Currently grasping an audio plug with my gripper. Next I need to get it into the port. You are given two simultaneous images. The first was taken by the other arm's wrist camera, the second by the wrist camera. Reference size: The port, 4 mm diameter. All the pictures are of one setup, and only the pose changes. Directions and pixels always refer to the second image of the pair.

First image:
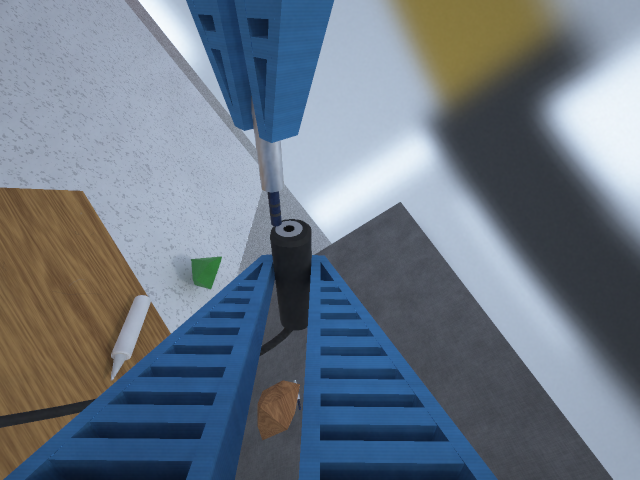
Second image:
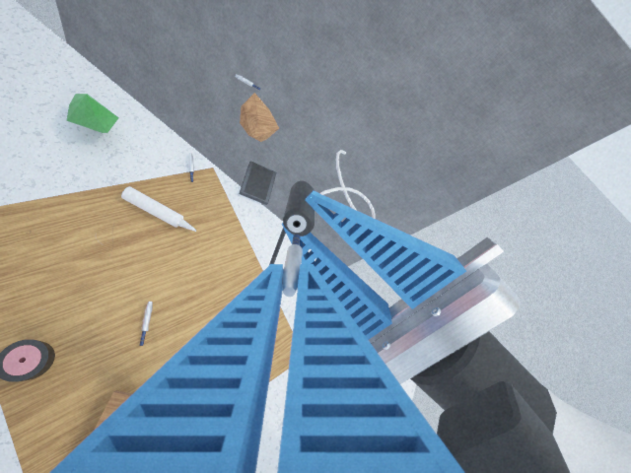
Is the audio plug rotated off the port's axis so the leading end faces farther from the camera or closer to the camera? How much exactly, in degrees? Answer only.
0 deg

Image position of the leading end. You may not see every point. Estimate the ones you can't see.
(296, 236)

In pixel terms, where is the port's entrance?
(296, 223)

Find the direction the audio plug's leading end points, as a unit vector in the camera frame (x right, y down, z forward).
[0.00, -0.45, 0.89]

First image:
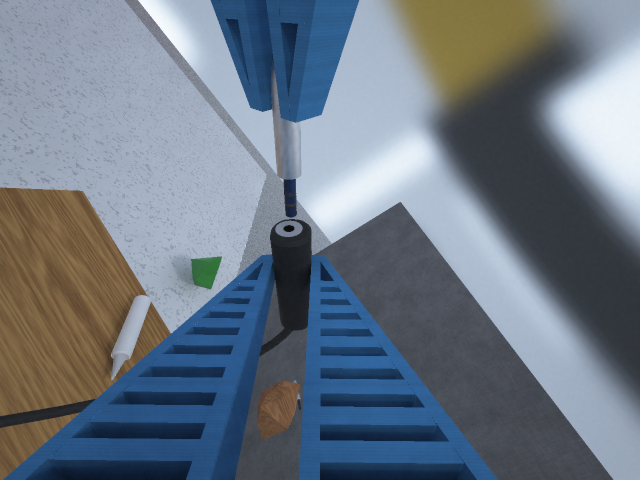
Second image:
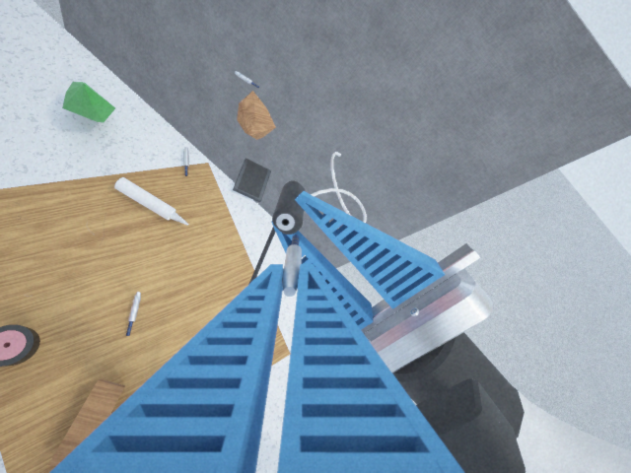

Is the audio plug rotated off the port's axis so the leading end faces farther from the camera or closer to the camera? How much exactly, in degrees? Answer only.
1 deg farther

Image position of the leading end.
(295, 237)

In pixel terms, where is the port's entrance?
(285, 222)

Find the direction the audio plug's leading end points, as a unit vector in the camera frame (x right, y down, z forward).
[-0.01, -0.44, 0.90]

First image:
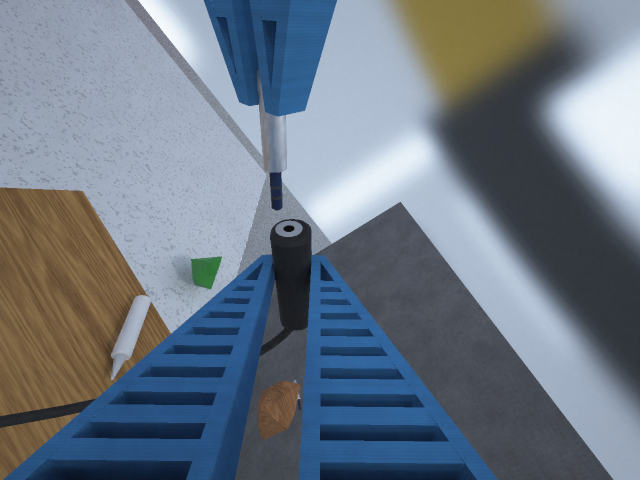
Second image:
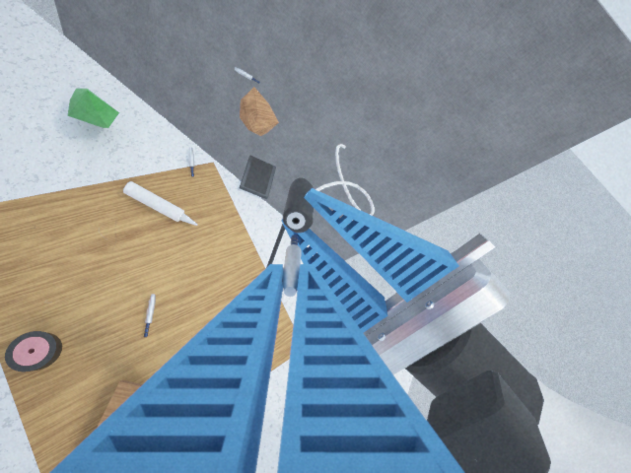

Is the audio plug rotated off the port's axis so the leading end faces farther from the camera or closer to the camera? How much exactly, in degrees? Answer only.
2 deg farther

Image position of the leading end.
(294, 237)

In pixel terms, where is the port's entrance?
(295, 220)

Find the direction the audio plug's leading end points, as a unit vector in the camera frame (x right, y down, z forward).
[-0.03, -0.45, 0.89]

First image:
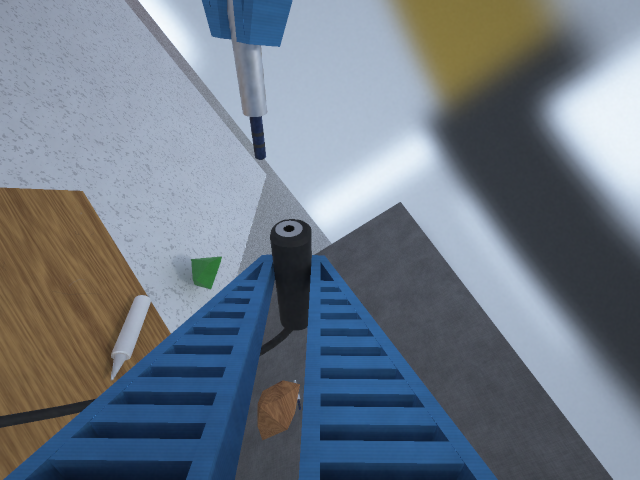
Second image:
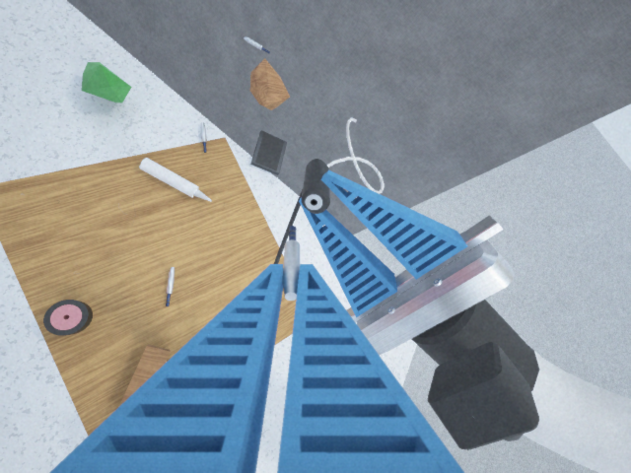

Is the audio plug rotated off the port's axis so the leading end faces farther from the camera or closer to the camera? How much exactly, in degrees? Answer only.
2 deg closer

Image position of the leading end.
(292, 228)

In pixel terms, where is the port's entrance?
(313, 202)

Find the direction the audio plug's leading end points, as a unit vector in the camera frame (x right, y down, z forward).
[-0.05, -0.59, 0.81]

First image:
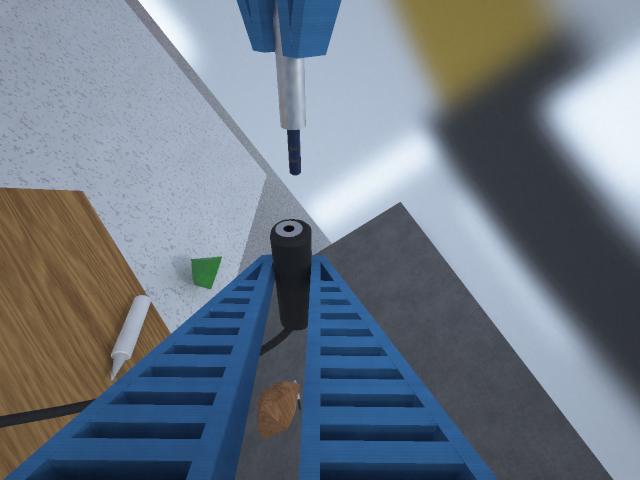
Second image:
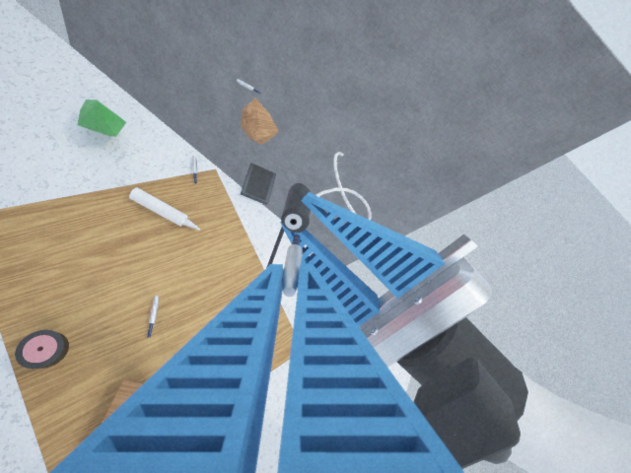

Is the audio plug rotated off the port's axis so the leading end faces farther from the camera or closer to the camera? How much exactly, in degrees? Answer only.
0 deg

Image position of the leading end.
(296, 236)

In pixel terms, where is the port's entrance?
(293, 221)

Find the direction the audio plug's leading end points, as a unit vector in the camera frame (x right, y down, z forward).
[0.00, -0.45, 0.89]
